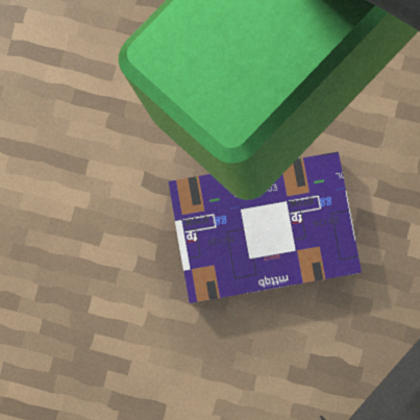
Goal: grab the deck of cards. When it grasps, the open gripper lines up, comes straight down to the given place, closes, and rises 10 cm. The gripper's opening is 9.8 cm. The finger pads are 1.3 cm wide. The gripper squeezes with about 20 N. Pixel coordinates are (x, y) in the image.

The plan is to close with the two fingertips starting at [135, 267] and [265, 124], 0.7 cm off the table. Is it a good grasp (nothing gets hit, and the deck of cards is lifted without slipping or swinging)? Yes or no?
No
